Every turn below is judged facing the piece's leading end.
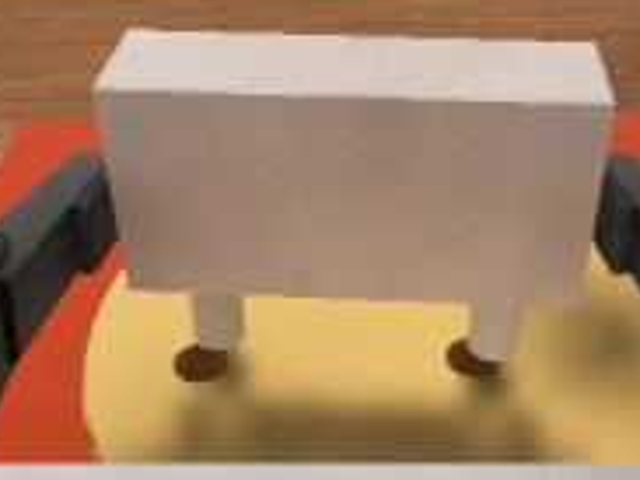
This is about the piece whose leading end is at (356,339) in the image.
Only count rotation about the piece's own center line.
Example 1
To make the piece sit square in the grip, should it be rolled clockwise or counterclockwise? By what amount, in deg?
Clockwise, 4°

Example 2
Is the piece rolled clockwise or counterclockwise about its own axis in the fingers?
Counterclockwise

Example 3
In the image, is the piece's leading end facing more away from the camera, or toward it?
Away
